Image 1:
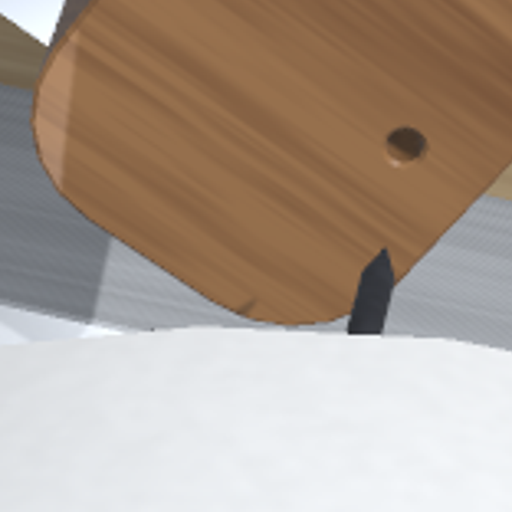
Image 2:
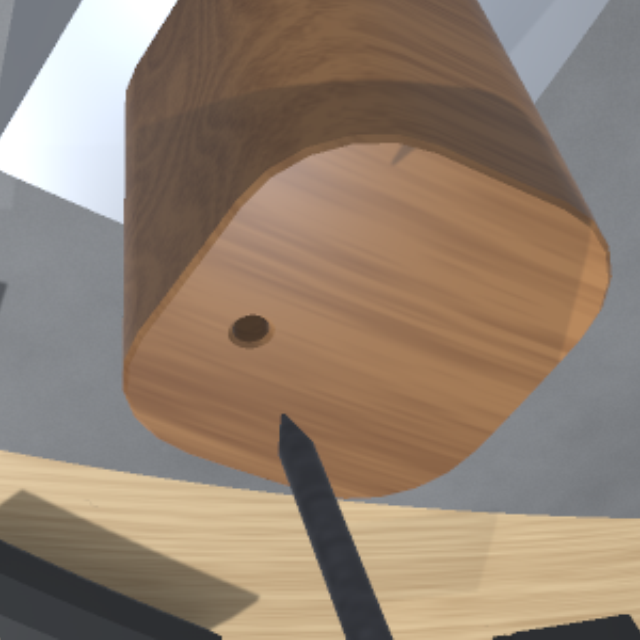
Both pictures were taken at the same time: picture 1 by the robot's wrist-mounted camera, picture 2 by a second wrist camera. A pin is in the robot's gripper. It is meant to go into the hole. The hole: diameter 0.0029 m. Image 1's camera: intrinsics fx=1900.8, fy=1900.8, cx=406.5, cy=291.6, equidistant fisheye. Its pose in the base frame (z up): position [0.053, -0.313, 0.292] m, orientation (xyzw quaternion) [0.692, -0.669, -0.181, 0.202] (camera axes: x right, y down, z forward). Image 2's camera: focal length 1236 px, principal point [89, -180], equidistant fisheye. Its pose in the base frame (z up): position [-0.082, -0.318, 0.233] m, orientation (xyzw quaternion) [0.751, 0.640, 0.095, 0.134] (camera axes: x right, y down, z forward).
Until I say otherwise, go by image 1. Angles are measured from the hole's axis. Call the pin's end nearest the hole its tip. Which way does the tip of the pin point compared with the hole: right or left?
Right
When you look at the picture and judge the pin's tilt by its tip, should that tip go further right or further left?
The tip should go further left.
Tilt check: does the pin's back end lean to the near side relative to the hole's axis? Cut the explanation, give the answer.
no
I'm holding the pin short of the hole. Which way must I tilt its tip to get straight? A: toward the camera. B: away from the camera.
B
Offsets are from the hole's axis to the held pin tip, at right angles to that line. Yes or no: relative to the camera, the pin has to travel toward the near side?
Yes
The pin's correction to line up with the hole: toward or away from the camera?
Toward
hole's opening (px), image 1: [404, 147]
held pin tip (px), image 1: [385, 249]
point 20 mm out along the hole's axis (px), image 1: [410, 279]
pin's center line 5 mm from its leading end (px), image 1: [375, 288]
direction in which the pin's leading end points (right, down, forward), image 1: [0.13, -0.58, 0.81]
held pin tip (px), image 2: [283, 415]
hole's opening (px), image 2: [251, 331]
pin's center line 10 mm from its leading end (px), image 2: [320, 512]
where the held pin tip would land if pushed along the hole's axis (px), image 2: [268, 306]
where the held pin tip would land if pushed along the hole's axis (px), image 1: [383, 174]
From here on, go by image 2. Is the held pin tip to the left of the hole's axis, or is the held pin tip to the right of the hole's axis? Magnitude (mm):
1.5 mm right
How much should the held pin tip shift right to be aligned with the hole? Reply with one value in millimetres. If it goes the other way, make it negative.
-1.5
